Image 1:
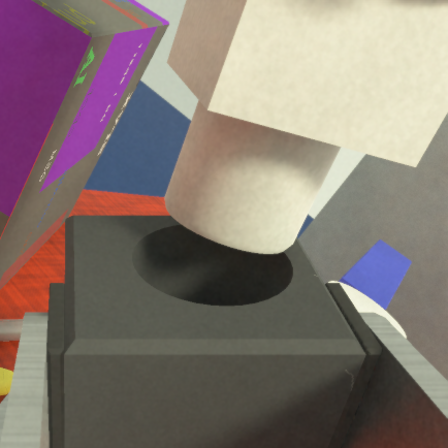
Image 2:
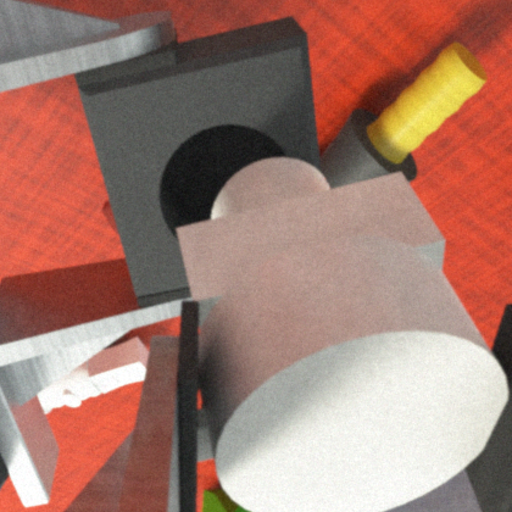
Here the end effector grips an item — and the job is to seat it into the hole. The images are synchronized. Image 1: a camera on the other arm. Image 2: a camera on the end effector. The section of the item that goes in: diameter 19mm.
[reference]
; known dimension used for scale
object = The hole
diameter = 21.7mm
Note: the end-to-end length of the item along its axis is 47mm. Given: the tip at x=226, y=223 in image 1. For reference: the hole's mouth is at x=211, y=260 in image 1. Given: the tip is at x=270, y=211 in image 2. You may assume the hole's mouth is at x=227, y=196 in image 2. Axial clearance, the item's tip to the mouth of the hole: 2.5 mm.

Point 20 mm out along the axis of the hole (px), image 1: x=237, y=109
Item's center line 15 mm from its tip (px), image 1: x=271, y=115
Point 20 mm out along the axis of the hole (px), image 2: x=235, y=246
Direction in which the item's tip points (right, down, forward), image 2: [-0.14, -0.74, 0.65]
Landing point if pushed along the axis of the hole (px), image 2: x=268, y=205
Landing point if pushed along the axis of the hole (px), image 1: x=223, y=238

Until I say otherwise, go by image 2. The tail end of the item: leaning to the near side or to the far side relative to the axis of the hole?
Far side

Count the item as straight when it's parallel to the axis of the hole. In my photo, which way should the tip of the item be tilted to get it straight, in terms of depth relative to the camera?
Away from the camera

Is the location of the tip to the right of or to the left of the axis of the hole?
Right

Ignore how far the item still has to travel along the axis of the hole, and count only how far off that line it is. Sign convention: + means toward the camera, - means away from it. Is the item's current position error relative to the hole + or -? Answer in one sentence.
The error is -.

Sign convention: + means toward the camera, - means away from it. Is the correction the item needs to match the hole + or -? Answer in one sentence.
The correction is +.

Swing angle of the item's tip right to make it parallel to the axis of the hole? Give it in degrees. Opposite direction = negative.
5

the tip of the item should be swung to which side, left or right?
right
